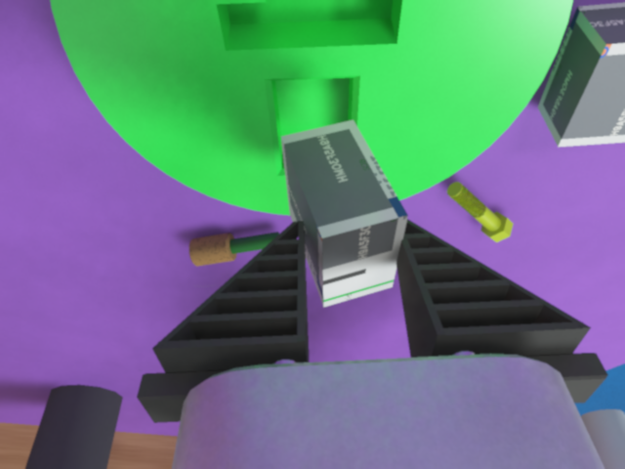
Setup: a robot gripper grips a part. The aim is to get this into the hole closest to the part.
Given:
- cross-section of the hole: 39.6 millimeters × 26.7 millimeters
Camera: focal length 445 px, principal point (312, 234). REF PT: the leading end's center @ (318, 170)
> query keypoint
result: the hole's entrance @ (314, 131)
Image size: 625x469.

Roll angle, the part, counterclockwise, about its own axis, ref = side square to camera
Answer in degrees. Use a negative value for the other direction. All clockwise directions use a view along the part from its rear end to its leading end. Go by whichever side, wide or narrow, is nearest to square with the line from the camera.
-16

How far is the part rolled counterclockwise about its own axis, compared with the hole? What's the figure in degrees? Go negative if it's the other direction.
0

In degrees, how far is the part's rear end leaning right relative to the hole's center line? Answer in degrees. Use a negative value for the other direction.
16

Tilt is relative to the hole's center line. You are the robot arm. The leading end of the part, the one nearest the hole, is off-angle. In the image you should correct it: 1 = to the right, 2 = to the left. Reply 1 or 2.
1

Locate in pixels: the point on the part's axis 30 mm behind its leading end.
(350, 239)

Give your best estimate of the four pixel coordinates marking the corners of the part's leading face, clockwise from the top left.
(280, 136), (353, 119), (349, 198), (289, 213)

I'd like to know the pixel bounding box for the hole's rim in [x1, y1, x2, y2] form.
[271, 81, 353, 172]

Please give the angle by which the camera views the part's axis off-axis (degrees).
47 degrees

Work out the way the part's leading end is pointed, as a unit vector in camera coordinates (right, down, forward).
[-0.30, -0.76, 0.58]

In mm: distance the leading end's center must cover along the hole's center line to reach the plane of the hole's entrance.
20 mm

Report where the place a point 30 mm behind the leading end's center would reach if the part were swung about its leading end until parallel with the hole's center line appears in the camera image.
(321, 244)

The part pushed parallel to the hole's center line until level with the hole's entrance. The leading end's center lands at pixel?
(317, 131)
